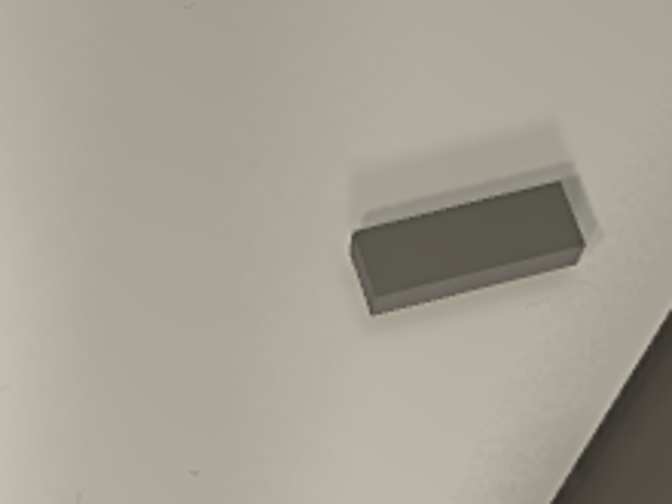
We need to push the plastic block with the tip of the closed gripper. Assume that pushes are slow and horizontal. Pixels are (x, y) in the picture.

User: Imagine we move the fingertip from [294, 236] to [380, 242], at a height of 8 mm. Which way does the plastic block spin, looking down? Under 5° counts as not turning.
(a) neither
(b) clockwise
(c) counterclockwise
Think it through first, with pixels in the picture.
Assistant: In the picture, it goes mostly right.
The center of mass is at [465, 248].
The push's line passes through the center of mass.
Pushing right, through the center of mass, slides it with almost no turn.
Answer: a
